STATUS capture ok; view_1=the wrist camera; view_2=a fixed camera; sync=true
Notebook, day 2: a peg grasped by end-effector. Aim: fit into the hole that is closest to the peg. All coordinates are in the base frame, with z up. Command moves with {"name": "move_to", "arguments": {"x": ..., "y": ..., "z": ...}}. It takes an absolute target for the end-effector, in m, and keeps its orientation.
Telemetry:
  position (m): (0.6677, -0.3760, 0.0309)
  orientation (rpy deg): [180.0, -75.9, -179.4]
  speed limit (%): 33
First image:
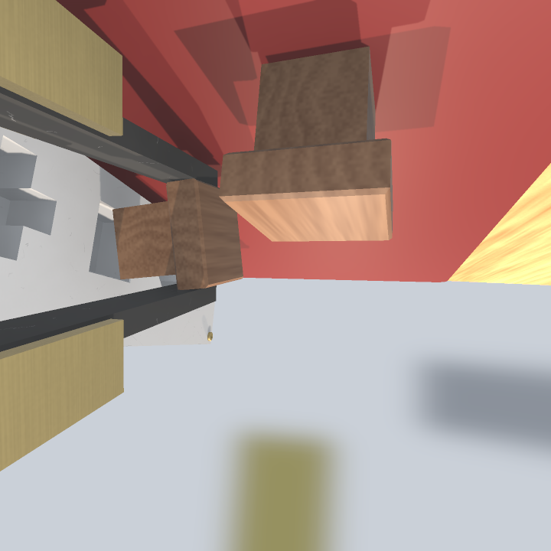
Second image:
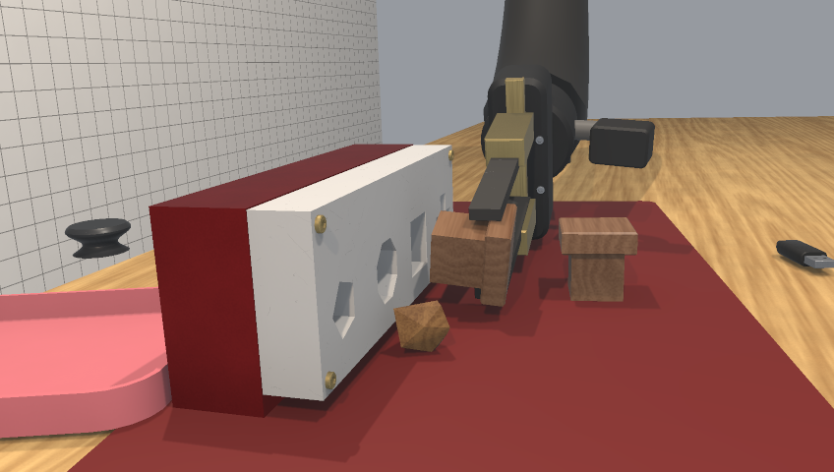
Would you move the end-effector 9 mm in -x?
{"name": "move_to", "arguments": {"x": 0.6587, "y": -0.3760, "z": 0.0309}}
